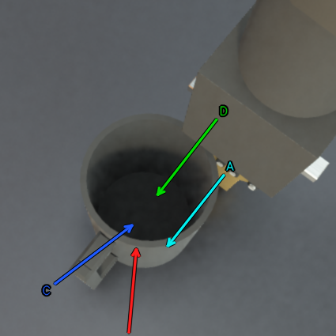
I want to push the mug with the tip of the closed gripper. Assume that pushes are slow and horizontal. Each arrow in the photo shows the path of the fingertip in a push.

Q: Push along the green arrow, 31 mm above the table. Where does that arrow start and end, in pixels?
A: From (216, 119) to (157, 194)

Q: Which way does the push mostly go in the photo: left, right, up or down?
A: down

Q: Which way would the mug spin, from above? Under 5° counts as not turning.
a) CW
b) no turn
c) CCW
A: b
